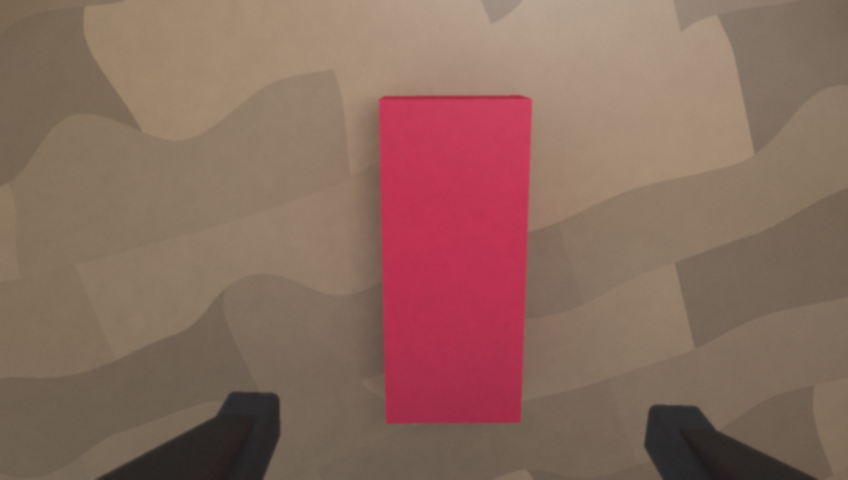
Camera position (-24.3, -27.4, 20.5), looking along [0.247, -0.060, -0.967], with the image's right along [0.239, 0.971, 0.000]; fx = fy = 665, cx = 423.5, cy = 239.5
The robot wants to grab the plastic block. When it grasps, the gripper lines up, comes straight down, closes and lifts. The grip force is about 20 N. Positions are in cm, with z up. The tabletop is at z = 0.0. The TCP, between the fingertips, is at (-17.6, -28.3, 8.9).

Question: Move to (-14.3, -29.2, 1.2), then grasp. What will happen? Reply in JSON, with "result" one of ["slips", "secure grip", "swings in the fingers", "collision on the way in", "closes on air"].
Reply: {"result": "secure grip"}

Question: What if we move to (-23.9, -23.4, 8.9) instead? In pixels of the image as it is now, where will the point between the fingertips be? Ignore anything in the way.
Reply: (664, 34)

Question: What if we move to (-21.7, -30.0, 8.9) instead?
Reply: (319, 247)

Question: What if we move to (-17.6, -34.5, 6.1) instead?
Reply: (205, 416)

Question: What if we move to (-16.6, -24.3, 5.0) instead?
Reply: (615, 343)
